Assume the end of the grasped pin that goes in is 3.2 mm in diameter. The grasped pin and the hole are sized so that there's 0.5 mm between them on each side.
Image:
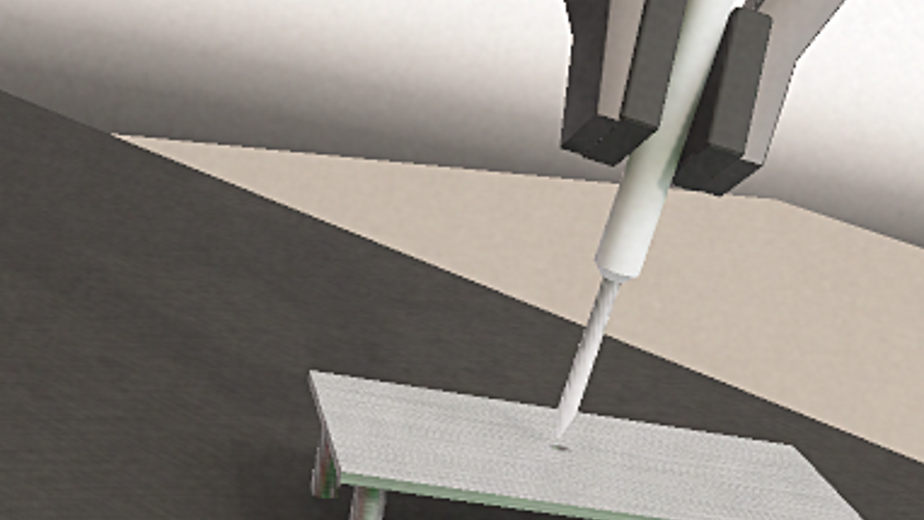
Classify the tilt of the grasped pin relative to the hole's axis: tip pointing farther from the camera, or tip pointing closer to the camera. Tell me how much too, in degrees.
5° farther
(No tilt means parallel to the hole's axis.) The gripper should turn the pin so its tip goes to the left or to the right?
So the tip goes to the right.
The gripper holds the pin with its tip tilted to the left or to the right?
The tip is tilted to the left.
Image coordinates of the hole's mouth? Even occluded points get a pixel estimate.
[559, 448]
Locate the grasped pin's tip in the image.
[557, 437]
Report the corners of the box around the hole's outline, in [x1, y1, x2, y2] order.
[546, 444, 571, 451]
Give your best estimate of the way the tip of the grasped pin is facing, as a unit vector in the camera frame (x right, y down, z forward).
[-0.34, 0.90, 0.28]
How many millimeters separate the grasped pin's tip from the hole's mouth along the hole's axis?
1.9 mm
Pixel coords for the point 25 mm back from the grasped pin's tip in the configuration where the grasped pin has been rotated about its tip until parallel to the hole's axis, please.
[585, 292]
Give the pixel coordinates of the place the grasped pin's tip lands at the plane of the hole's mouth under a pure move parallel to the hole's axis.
[555, 448]
